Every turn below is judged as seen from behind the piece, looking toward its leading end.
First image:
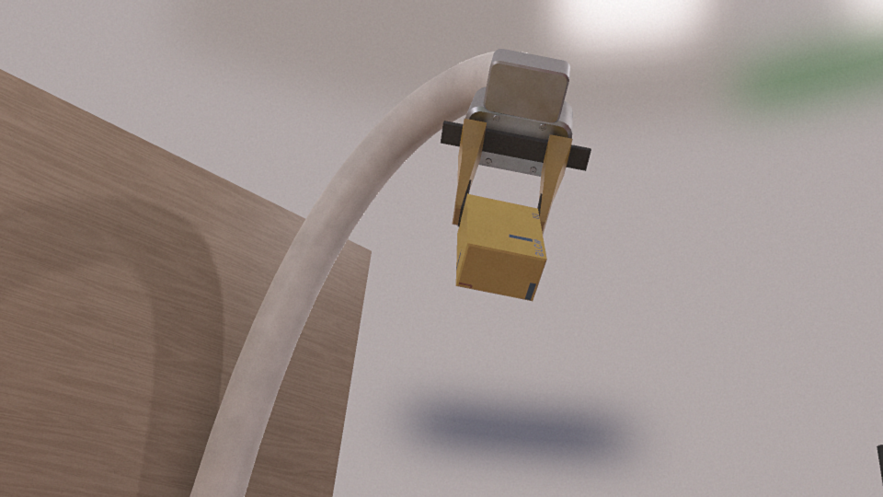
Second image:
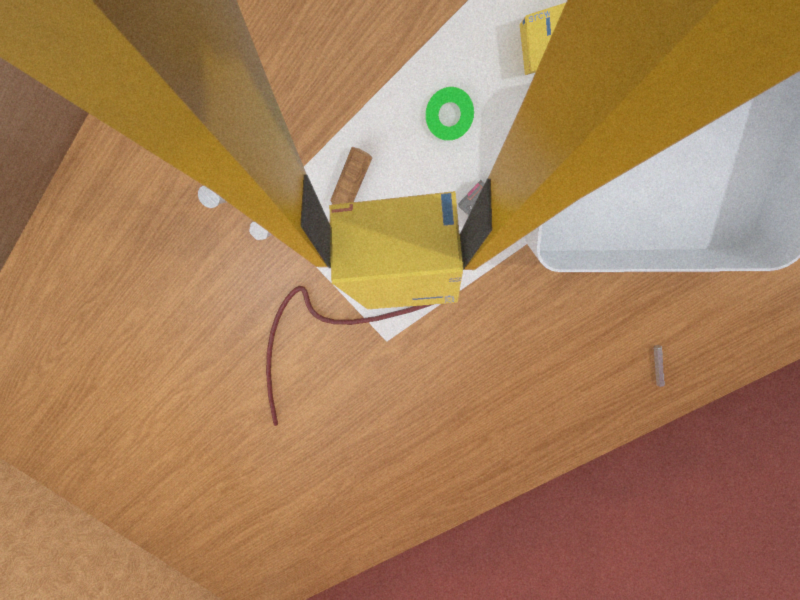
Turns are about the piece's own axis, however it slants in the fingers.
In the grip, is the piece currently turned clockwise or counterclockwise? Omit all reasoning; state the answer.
Counterclockwise
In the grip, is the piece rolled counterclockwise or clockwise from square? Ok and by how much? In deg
4° counterclockwise
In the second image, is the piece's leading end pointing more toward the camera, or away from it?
Away
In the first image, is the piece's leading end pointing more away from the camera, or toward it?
Toward
